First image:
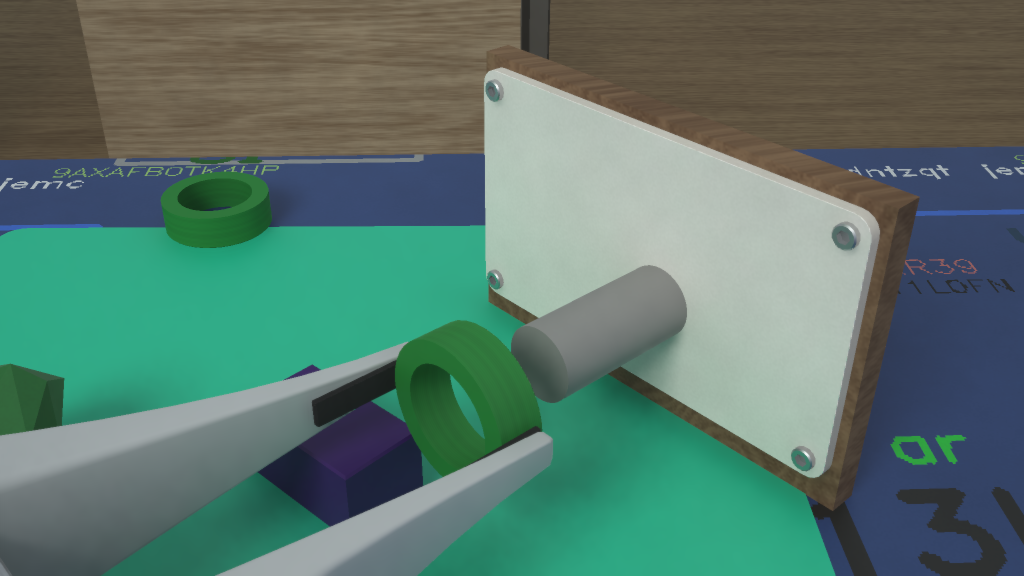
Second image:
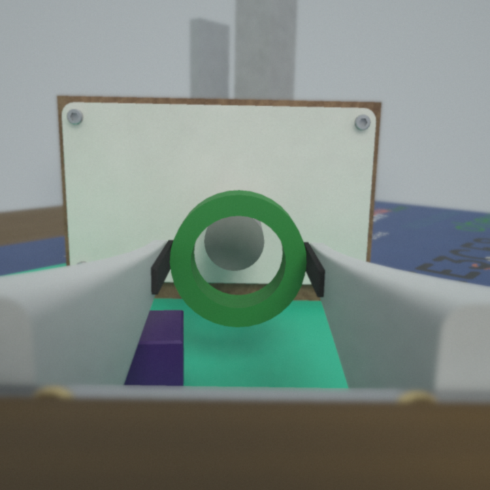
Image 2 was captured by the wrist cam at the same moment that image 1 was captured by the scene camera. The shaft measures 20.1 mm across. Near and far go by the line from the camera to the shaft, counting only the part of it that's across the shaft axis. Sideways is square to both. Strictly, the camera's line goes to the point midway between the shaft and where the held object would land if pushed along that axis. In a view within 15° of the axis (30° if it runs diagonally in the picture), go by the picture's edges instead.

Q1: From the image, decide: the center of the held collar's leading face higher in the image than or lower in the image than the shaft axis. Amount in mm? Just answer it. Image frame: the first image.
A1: Lower, 0.7 mm
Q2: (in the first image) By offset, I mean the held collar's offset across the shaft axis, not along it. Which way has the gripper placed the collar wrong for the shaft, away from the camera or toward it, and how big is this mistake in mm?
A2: Toward the camera, 1.3 mm.
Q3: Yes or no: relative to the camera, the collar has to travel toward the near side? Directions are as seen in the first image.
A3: No
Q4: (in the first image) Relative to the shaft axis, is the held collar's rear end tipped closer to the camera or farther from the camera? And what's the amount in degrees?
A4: 0°
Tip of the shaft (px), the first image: (538, 364)
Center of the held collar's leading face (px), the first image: (486, 396)
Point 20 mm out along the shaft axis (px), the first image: (475, 398)
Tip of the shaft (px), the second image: (234, 241)
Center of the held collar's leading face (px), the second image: (238, 253)
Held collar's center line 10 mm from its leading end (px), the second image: (238, 261)
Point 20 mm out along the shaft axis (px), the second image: (233, 256)
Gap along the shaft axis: 18.0 mm
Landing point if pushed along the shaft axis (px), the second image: (238, 240)
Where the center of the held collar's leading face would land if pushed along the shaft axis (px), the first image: (543, 365)
